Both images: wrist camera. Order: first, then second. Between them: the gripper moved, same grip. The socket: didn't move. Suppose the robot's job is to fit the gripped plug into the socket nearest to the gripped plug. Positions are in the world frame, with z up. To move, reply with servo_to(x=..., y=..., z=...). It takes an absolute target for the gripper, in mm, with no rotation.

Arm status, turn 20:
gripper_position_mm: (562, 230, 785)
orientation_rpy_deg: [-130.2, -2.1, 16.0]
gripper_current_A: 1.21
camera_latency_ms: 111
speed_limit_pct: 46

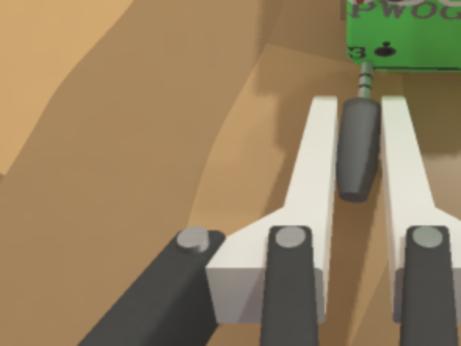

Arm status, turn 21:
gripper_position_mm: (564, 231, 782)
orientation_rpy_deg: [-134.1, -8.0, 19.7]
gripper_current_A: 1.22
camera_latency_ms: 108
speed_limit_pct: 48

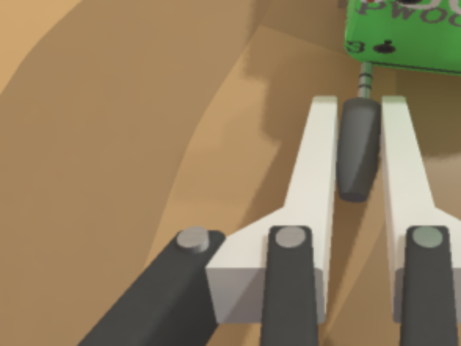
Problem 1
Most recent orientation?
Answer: [-134.1, -8.0, 19.7]
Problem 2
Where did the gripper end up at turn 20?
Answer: (562, 230, 785)
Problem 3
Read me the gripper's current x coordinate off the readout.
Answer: 564
